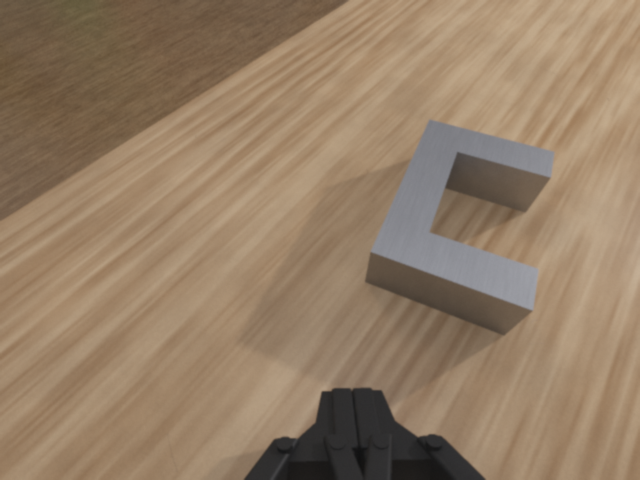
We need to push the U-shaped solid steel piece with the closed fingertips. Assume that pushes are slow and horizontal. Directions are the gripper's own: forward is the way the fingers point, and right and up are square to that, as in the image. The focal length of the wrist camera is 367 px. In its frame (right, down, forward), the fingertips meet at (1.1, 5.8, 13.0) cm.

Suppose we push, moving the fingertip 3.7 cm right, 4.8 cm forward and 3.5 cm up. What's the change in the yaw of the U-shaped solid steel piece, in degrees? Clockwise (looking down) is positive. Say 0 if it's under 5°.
0
